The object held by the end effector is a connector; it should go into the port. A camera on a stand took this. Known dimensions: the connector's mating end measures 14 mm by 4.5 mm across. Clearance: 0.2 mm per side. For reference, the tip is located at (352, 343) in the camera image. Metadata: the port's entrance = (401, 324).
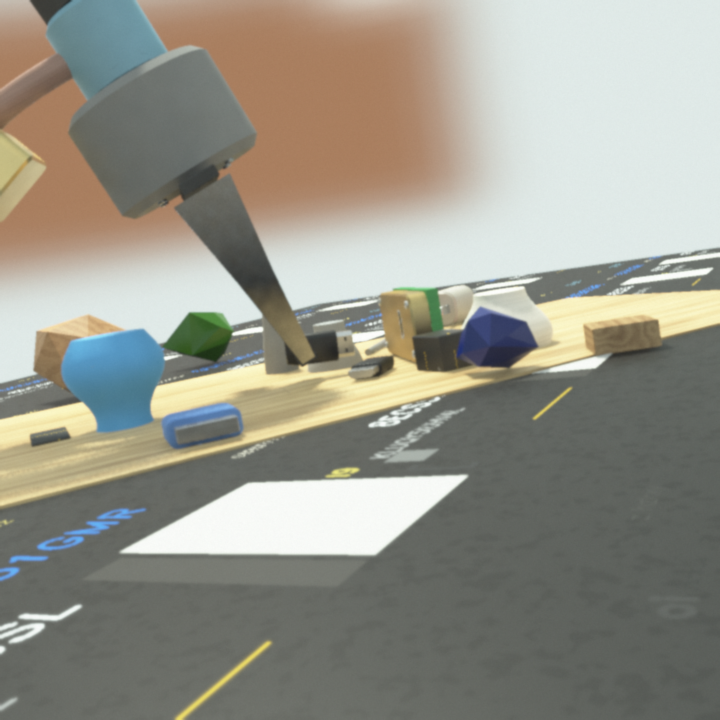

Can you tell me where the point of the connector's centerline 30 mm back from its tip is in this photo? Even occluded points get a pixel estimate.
(299, 350)

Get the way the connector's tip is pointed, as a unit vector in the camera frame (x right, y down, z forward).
[0.98, -0.13, 0.15]

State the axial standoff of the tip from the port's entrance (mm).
28.8 mm

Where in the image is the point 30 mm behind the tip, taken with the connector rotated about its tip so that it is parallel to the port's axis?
(300, 352)

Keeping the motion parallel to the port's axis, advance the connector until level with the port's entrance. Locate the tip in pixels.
(402, 334)

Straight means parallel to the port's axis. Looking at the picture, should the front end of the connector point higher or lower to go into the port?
higher

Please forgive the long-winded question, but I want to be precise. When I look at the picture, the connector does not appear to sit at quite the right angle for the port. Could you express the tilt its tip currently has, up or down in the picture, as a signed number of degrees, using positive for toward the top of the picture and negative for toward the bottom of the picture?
-3°

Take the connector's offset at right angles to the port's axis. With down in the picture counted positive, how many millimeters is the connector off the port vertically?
5.5 mm

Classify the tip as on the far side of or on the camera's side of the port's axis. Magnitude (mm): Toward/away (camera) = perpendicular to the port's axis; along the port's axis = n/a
Hard to tell from this view: probably between 6.0 mm to the camera's side and 6.0 mm to the far side. I'd look again from closer, or from another side.
